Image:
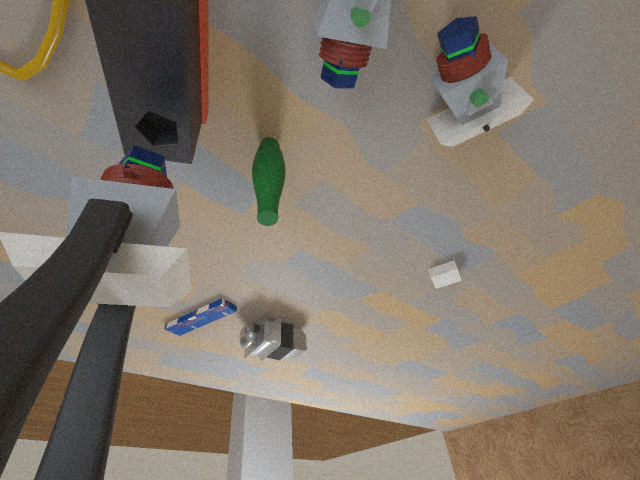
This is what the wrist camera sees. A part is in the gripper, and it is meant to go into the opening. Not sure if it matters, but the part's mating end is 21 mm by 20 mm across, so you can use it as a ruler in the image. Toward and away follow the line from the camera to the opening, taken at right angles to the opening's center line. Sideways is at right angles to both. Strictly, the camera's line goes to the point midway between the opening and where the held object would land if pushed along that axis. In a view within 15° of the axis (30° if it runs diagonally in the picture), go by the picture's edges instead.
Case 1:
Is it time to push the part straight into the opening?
Yes. It's lined up and straight, so guide it straight in.

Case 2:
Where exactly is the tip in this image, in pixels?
(146,163)

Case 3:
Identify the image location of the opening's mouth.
(158,130)

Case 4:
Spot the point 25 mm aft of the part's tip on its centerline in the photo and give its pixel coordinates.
(131,202)

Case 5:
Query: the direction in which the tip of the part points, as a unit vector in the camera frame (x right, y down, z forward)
[-0.05, -0.80, 0.60]

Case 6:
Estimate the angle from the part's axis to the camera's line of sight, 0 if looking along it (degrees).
45

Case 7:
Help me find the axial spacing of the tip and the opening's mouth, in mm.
25.5

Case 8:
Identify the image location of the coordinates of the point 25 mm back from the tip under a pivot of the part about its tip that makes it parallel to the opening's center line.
(131,202)

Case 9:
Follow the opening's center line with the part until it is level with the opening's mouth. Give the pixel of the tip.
(158,130)
